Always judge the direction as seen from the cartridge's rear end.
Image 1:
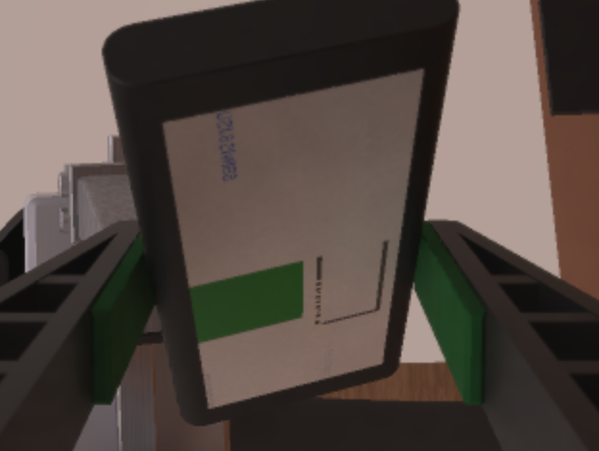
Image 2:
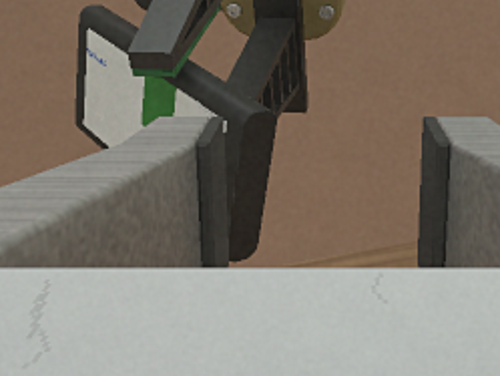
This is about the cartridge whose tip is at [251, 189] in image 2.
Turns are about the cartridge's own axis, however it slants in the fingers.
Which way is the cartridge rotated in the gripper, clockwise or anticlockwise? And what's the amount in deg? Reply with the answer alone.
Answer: 15.1 degrees anticlockwise
